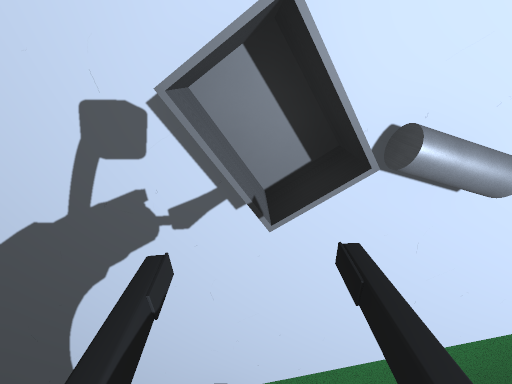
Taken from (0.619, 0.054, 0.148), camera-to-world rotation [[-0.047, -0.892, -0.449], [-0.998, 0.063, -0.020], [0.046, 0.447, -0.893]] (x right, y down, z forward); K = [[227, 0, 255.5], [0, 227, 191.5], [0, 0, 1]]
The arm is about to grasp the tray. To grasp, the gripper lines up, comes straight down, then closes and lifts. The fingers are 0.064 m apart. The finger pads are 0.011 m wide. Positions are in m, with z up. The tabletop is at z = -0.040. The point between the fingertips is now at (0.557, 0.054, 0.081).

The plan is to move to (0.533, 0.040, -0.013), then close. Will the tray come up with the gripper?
No
